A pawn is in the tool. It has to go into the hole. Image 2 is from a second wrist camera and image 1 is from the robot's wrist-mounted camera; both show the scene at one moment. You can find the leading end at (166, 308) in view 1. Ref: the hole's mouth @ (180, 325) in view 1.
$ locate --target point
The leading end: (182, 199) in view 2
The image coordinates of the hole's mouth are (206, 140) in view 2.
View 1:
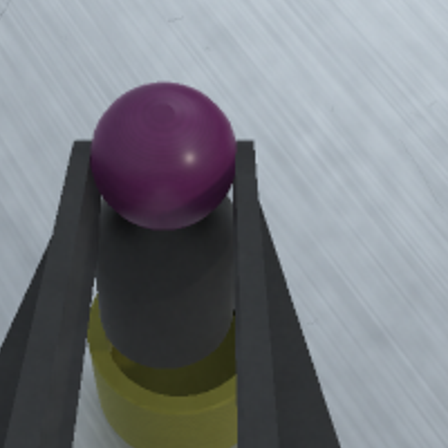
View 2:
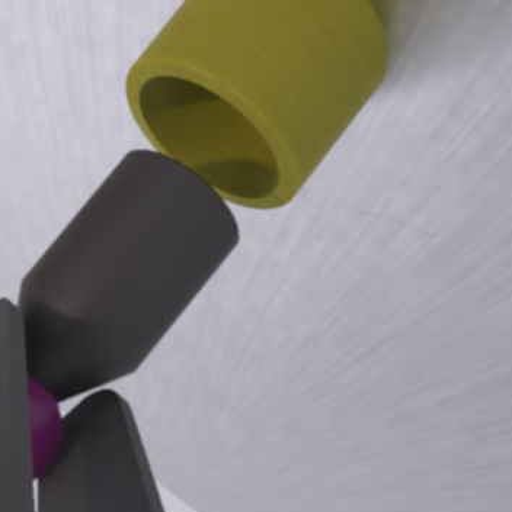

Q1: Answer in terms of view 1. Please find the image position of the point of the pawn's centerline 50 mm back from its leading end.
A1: (163, 123)

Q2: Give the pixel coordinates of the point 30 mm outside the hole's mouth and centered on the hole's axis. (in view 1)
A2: (176, 232)

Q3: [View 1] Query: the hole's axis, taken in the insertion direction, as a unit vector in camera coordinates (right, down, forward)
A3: [-0.01, 0.56, 0.83]

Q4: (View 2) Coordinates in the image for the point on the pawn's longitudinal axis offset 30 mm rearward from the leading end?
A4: (53, 357)

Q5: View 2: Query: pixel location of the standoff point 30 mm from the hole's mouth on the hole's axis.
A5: (83, 297)

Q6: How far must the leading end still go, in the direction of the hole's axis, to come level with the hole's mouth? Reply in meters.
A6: 0.0097 m

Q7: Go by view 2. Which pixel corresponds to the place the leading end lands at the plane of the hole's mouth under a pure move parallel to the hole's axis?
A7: (221, 148)

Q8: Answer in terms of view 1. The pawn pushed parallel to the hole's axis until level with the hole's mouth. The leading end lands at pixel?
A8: (168, 335)

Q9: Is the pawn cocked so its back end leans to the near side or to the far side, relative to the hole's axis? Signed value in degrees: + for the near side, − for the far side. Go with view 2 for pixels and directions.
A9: 0

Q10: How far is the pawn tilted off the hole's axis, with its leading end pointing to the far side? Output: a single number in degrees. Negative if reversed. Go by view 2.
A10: 0

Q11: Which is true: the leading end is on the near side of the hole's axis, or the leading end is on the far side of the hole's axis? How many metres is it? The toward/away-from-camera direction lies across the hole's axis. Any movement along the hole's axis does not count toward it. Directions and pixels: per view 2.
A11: near side, 0.0011 m

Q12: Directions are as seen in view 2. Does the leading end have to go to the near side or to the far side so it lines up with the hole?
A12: far side
